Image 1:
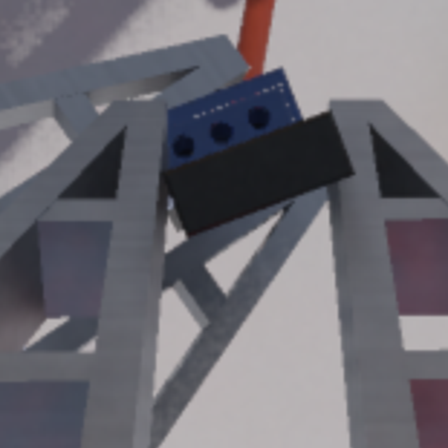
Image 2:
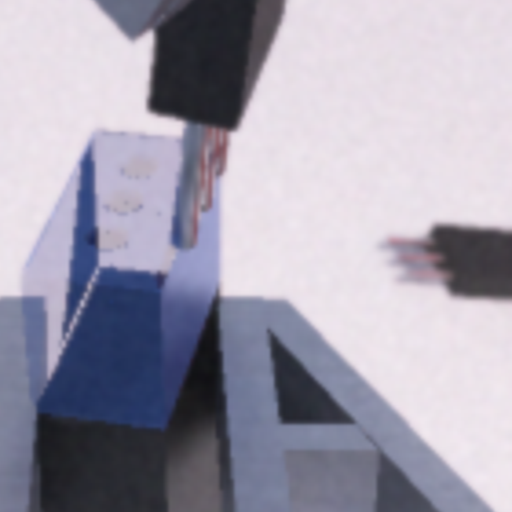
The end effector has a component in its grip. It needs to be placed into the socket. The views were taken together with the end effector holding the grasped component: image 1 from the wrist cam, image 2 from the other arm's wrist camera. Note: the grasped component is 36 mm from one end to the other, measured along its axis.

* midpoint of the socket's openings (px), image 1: [221, 132]
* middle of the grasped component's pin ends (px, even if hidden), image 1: [237, 174]
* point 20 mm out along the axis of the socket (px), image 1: [216, 92]
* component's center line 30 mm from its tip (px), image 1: [254, 173]
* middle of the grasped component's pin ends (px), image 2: [198, 205]
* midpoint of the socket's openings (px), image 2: [124, 200]
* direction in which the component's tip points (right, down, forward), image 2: [-0.09, 0.76, 0.64]
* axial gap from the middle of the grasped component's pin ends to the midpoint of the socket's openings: 0.2 mm
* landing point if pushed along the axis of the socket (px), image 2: [198, 209]
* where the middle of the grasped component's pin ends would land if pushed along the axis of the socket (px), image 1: [237, 175]
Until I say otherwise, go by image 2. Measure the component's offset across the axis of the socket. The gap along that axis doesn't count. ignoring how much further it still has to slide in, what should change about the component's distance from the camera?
make it farther
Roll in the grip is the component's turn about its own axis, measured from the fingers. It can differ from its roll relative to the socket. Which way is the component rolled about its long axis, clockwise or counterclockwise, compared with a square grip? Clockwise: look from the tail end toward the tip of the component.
counterclockwise
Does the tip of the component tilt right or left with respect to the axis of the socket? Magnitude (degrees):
left, 7°
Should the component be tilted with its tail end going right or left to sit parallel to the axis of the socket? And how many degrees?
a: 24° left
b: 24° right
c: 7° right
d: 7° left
d
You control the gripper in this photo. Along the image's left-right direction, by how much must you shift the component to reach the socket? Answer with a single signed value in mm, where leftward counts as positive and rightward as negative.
+3.9 mm
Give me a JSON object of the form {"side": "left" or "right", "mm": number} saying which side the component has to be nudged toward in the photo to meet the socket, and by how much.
{"side": "left", "mm": 3.9}
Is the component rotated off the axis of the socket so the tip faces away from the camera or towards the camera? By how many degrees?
away, 2°
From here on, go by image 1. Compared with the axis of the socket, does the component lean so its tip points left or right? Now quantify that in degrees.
left, 3°
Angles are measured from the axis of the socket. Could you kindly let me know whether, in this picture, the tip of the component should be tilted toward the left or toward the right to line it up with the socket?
The tip should be tilted toward the right.
